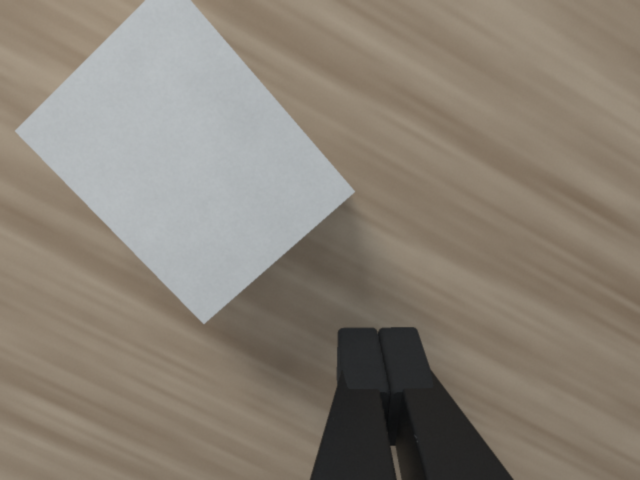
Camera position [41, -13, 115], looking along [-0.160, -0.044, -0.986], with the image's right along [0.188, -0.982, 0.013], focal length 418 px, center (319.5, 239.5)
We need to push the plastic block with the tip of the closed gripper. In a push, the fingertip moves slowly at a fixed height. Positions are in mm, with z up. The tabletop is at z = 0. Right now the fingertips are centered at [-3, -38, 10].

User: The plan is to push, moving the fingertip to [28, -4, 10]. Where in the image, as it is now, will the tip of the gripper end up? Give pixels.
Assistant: [270, 216]

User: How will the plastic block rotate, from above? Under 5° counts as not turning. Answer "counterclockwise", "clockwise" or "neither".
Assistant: neither
